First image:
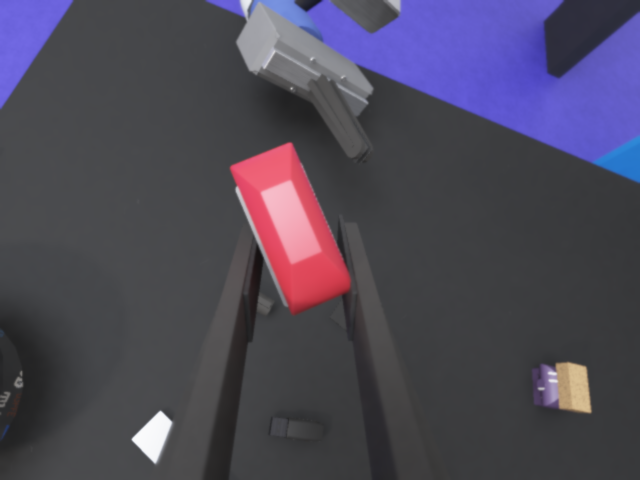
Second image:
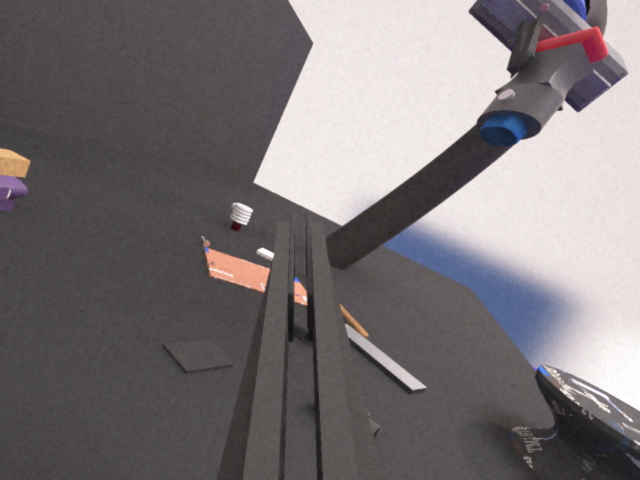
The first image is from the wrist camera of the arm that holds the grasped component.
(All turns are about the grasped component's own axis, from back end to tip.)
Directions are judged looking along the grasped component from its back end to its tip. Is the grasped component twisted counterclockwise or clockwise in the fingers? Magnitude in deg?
Counterclockwise, 23 degrees
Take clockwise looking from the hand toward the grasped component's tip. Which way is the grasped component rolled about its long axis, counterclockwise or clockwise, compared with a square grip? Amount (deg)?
Counterclockwise, 23 degrees
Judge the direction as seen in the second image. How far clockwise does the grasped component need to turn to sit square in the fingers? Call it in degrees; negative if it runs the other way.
-23
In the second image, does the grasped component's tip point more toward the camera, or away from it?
Toward
